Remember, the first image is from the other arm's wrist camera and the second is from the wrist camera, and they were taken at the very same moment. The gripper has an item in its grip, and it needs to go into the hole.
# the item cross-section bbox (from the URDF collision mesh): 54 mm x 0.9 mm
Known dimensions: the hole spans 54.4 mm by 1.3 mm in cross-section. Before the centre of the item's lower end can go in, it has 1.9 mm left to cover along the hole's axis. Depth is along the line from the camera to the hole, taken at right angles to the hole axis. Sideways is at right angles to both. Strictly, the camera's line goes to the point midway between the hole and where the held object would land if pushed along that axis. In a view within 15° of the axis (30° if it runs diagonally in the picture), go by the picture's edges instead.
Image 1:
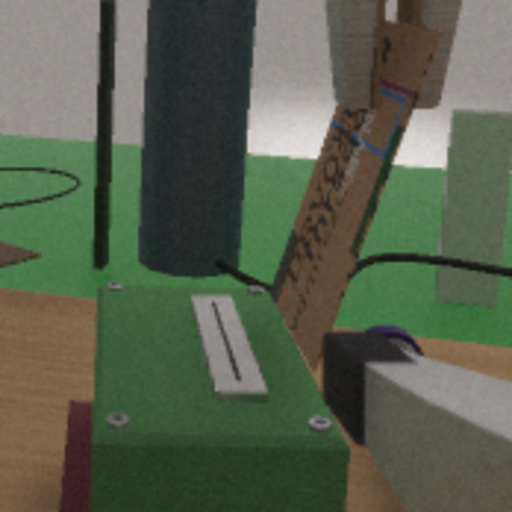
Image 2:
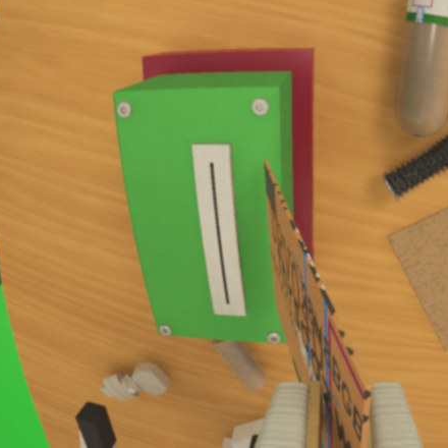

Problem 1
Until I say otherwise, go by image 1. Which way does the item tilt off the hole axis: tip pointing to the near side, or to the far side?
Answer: Near side

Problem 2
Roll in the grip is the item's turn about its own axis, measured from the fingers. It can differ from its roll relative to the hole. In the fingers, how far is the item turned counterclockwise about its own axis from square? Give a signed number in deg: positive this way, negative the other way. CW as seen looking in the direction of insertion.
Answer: 0

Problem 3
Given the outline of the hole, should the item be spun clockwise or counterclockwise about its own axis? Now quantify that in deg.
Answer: 1° clockwise

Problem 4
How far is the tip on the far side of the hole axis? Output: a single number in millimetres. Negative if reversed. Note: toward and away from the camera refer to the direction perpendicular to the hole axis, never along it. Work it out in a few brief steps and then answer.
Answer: Image 1: tip at (289, 328), hole at (224, 336)
Image 2: tip at (271, 239), hole at (219, 239)
Let g be the gap along the axis, d the offset away from image 1's camera, and s the offset to the right in image 1
s ≈ 17.2 mm
In image 1 it looks 3.4 mm out along the axis: 0.93 g + 0.37 d - 0.01 s = 3.4
In image 2 it looks -7.3 mm out along the axis: 0.54 g - 0.8 d - 0.25 s = -7.3
Solving: g = 1.9 mm, d = 5.0 mm
Answer: +5.0

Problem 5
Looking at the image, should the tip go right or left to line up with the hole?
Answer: Left

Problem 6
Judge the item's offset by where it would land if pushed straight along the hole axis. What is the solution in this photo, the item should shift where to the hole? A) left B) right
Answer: A

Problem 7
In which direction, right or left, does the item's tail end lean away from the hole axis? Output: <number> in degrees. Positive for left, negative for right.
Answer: -15

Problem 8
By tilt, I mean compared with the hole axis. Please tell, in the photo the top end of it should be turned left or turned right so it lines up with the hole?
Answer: left
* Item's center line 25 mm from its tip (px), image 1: (320, 243)
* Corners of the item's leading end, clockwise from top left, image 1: (269, 295), (272, 295), (314, 370), (310, 369)
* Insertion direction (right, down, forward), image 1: [-0.04, 0.98, 0.17]
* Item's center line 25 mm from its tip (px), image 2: (285, 283)
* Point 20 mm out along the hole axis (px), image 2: (204, 273)
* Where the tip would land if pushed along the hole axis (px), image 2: (271, 236)
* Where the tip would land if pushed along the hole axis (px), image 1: (289, 335)
